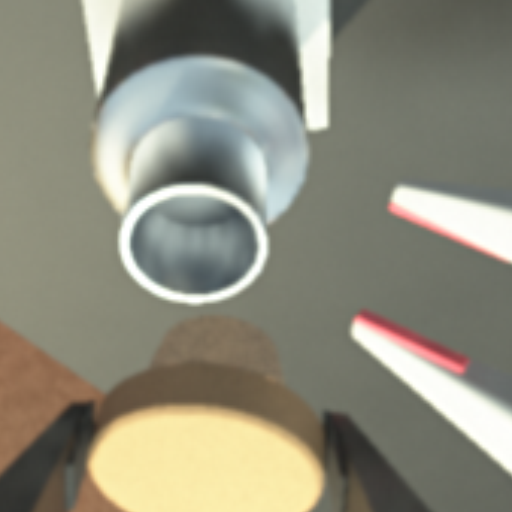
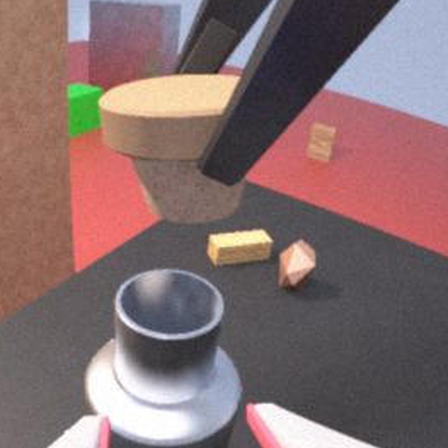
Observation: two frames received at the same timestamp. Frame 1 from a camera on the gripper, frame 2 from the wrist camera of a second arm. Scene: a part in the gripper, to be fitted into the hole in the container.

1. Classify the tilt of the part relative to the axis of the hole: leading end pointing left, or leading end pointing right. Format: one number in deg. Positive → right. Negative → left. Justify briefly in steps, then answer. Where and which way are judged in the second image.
Leading end at [193, 202]
20 mm back along its center line: [190, 128]
If it were straight, that would be at [200, 129]
The difference has a component of 10.2 px left
At about 4.13 px/mm, that's 10.2 / 4.13 = 2.5 mm
Its rear end leans asin(2.5 / 20) = 7° that way, so its leading end points right
So: +7

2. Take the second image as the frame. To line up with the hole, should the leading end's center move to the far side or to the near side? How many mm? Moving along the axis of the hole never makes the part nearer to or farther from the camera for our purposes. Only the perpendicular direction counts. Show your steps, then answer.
The second image: leading end at [193, 202], hole at [169, 300]
The first image: leading end at [219, 354], hole at [193, 247]
Let g be the gap along the axis, d the offset away from the second image's camera, and s the offset to the right in the second image
s ≈ 4.3 mm
In the second image it looks 25.8 mm out along the axis: 0.78 g + 0.63 d - 0.01 s = 25.8
In the first image it looks 6.5 mm across the axis (right is positive): -0.98 d + 0.2 s = 6.5
Solving: g = 37.8 mm, d = -5.8 mm
So: Far side, 5.8 mm

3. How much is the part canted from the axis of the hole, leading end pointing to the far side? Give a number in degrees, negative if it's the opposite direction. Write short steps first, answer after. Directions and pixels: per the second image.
Leading end at [193, 202]
20 mm back along its center line: [190, 128]
If it were straight, that would be at [200, 129]
The difference has a component of 1.1 px to the far side
At about 1.32 px/mm, that's 1.1 / 1.32 = 0.8 mm
Its rear end leans asin(0.8 / 20) = 2° that way, so its leading end points to the near side
So: -2
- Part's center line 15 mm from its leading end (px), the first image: [211, 414]
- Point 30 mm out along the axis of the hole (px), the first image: [187, 335]
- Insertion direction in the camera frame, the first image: [0.05, -0.69, 0.73]
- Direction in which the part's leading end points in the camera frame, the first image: [0.12, -0.76, 0.64]
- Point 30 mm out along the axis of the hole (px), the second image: [176, 216]
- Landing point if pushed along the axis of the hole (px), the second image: [182, 313]
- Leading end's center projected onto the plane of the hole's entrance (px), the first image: [222, 238]

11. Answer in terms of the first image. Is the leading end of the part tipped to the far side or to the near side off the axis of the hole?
Near side

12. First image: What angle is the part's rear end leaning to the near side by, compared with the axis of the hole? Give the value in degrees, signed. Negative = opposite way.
-6
